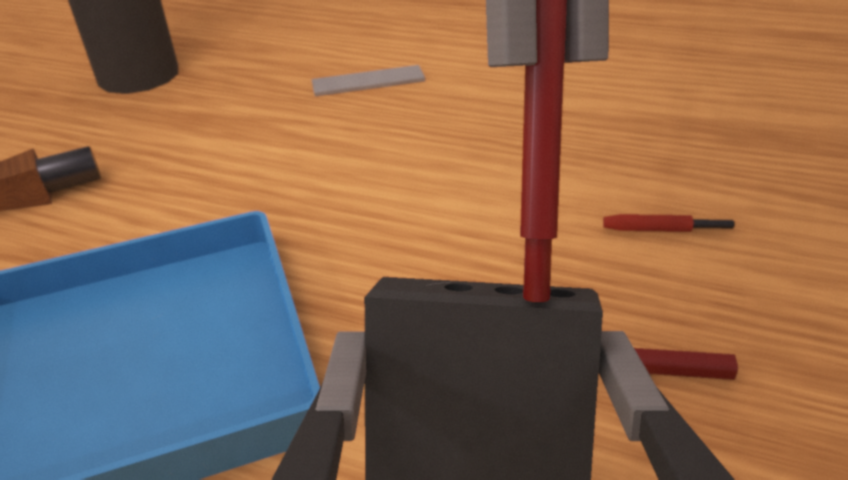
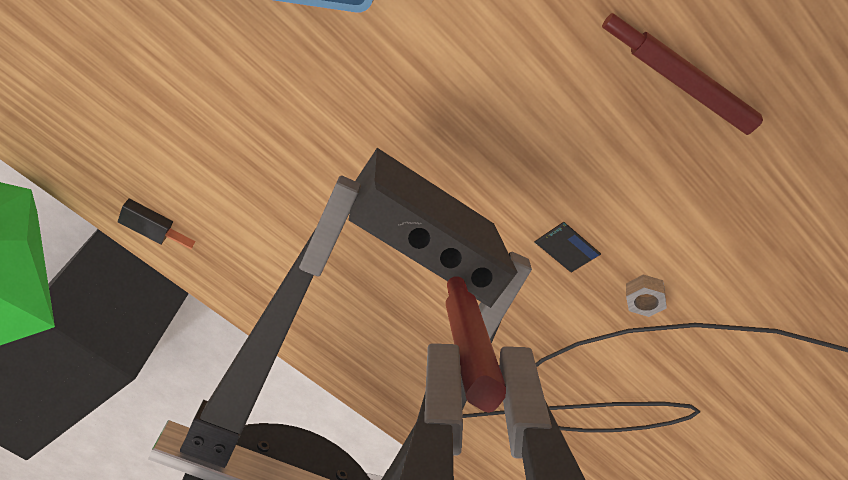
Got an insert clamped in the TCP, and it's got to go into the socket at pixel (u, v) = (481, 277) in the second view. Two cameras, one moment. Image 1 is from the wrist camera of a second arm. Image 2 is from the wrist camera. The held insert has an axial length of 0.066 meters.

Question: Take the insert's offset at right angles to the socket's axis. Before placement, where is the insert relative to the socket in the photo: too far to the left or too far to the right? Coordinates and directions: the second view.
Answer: It's too far to the left.

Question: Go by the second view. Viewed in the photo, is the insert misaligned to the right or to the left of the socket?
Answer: Left

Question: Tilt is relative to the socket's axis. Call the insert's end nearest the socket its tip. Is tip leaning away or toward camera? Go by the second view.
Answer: away
